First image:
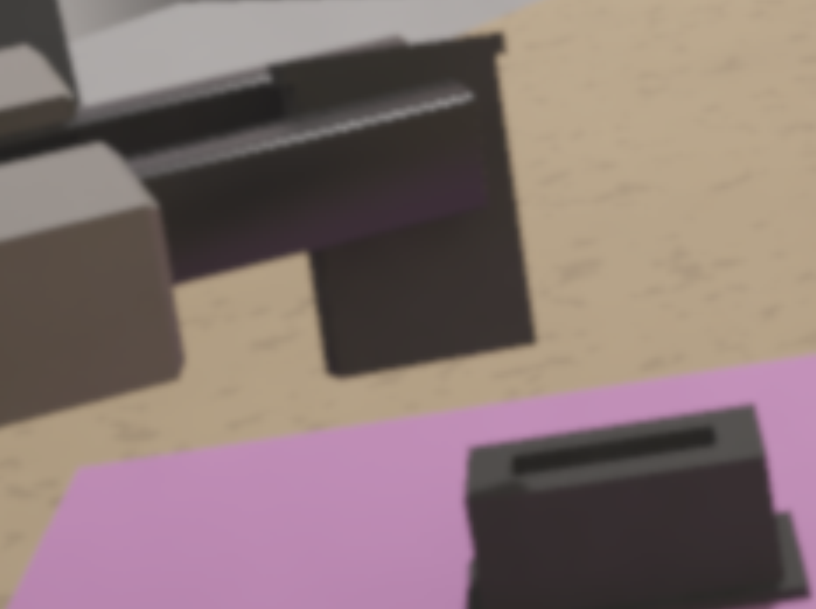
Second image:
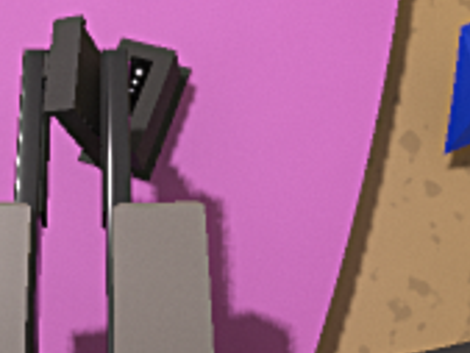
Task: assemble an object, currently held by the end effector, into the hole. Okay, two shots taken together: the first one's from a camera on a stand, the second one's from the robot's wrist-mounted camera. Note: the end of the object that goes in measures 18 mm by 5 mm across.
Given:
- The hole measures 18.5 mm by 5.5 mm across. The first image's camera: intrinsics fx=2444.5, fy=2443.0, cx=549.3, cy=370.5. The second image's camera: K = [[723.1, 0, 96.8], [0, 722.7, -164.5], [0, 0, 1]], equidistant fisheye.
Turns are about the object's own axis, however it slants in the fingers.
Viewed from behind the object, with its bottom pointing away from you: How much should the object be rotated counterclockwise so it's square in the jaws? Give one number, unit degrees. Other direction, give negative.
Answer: 3.3
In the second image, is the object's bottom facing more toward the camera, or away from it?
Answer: away
